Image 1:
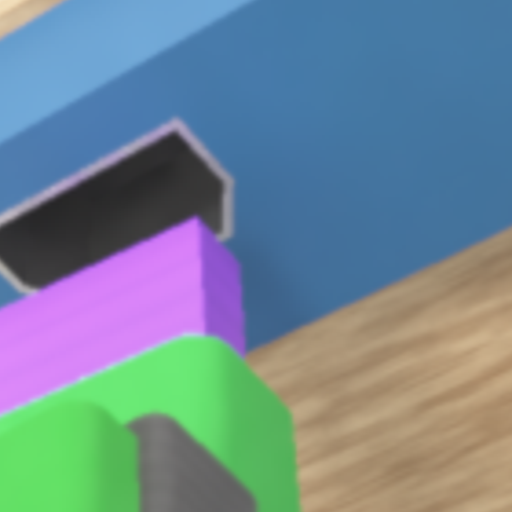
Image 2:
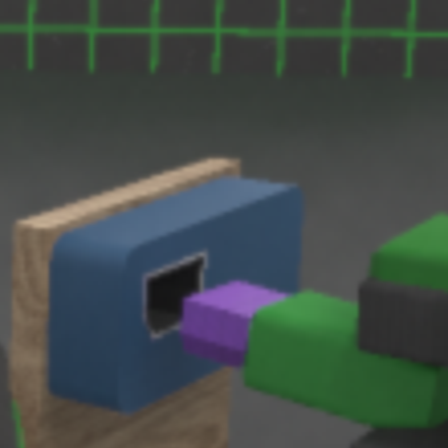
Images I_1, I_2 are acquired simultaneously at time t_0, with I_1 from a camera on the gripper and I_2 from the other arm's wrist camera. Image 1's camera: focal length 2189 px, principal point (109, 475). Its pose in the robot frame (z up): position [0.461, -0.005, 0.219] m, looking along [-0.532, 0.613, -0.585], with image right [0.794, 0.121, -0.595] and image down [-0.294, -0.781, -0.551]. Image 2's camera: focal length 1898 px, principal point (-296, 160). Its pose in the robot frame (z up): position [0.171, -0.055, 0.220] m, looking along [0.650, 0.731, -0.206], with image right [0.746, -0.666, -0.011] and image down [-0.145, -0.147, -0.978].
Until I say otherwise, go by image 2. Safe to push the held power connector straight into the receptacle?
Not yet. Tilt the held power connector's rear end 5° toward the top of the picture, pivoting on its leading end. Roll it 3° anticlockwise, as seen from its rear end. Move the held power connector 2 mm toward the top of the picture and 1 mm toward the viewer. Then slide it straight in.
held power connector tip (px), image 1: (127, 300)
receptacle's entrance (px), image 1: (113, 226)
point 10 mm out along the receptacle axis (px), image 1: (107, 335)
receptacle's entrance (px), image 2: (174, 296)
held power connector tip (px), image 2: (206, 316)
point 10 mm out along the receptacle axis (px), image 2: (239, 309)
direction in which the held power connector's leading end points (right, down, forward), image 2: [-0.74, -0.22, 0.64]
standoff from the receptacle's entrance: 5 mm
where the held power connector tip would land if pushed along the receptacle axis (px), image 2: (173, 310)
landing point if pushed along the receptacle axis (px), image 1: (130, 246)
